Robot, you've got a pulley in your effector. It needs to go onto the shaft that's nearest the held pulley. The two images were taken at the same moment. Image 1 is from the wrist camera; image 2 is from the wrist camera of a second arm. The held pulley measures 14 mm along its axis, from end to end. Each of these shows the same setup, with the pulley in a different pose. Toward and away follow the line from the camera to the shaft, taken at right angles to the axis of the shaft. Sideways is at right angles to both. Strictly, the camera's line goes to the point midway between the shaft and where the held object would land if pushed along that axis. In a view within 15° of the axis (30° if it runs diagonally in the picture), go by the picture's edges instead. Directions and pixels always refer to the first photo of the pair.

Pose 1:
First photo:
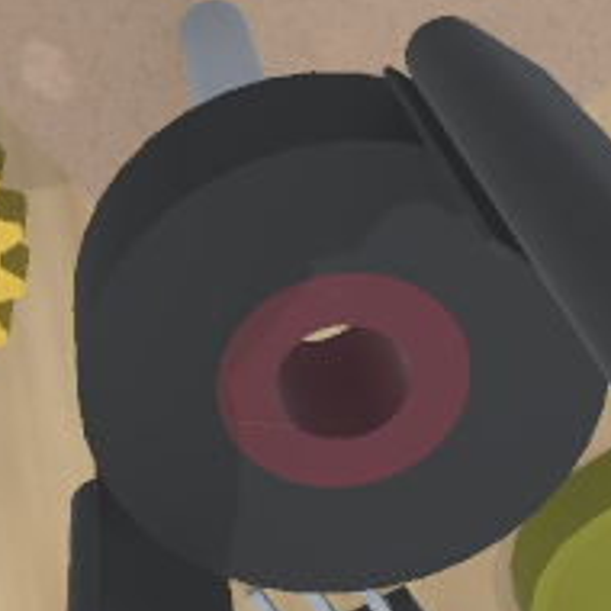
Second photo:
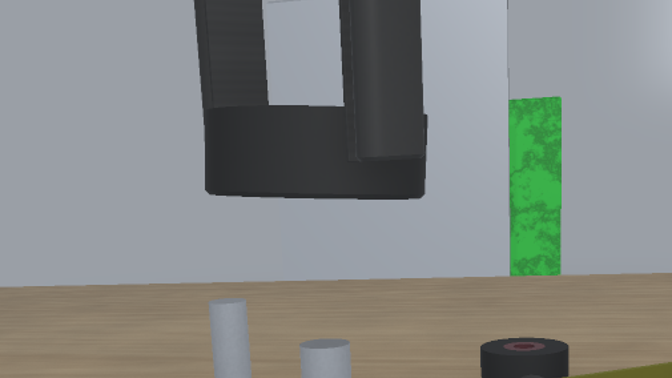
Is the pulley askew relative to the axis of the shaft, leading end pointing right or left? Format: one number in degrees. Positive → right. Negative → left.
-2
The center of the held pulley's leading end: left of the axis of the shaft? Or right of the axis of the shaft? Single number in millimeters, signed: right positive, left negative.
2.4
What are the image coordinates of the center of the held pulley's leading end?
x=309, y=289
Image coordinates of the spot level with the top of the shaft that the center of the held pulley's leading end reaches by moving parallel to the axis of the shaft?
x=275, y=174

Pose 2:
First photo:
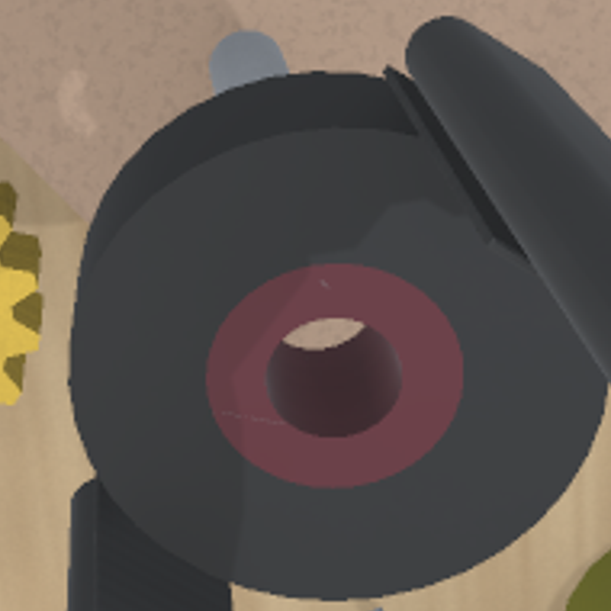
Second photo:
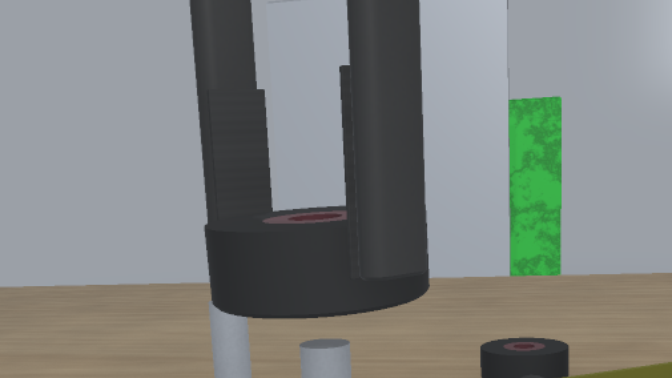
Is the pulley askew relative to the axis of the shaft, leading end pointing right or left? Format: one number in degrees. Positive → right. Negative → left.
2
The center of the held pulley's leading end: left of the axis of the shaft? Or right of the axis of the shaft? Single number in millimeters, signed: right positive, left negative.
-0.1
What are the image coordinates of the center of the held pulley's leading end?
x=315, y=295
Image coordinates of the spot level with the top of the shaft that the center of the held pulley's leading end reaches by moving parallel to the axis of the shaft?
x=301, y=252

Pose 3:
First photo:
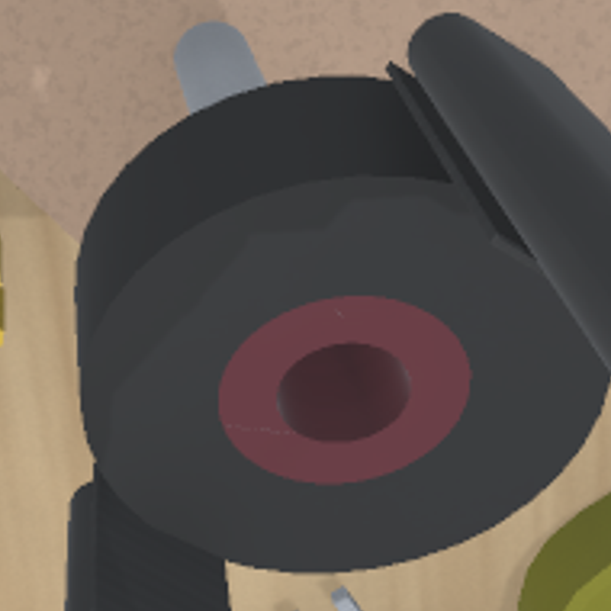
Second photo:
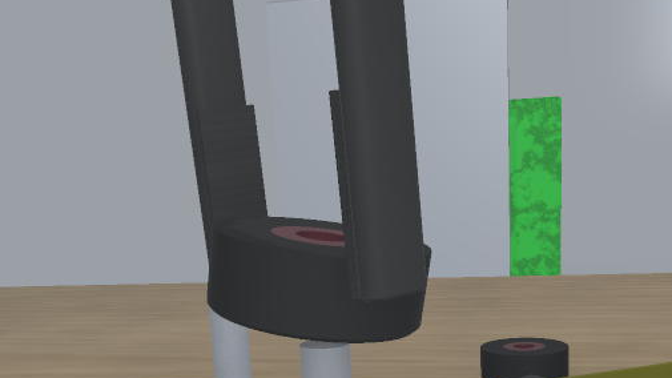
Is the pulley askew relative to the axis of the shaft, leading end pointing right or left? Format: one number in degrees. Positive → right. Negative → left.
4
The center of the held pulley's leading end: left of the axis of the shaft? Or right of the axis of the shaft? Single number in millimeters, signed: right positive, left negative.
1.1
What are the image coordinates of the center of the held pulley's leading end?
x=311, y=276
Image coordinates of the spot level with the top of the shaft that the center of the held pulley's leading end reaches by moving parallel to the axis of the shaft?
x=299, y=247

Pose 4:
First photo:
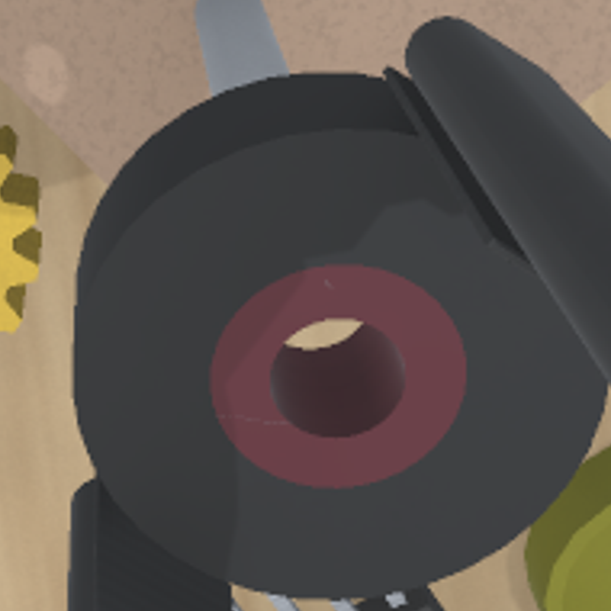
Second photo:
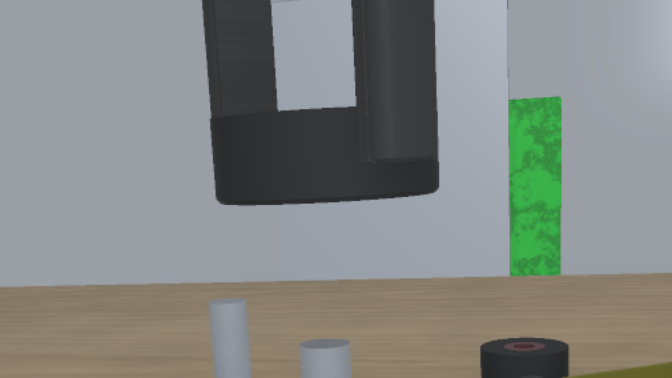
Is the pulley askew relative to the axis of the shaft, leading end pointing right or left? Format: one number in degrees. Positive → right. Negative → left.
0
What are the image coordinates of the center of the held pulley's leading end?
x=312, y=295
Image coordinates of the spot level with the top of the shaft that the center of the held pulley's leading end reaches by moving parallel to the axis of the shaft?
x=277, y=179
